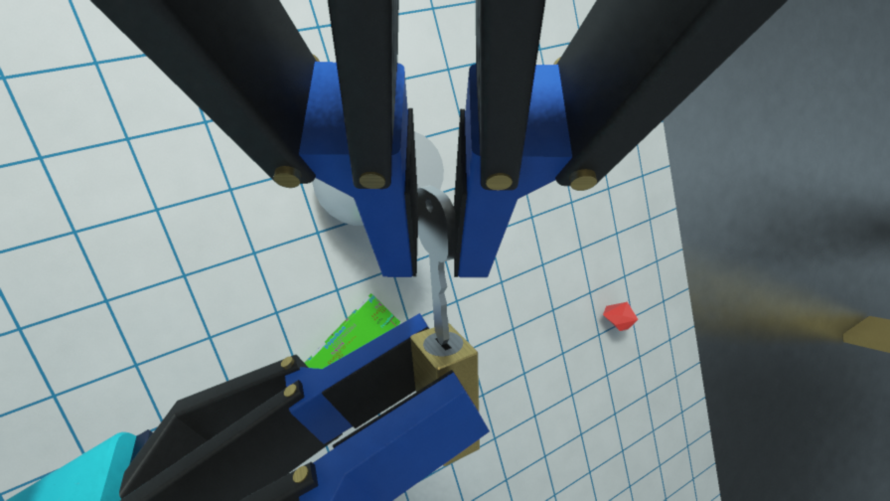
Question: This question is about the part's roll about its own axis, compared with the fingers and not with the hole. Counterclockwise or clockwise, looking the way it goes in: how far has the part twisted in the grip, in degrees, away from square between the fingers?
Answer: counterclockwise, 27.9 degrees

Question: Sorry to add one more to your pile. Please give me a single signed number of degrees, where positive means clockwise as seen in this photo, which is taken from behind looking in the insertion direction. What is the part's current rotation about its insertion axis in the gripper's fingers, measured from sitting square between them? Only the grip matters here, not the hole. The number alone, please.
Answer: -27.9

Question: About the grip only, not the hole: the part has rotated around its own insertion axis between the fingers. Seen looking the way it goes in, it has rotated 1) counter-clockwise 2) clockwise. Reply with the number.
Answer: 1
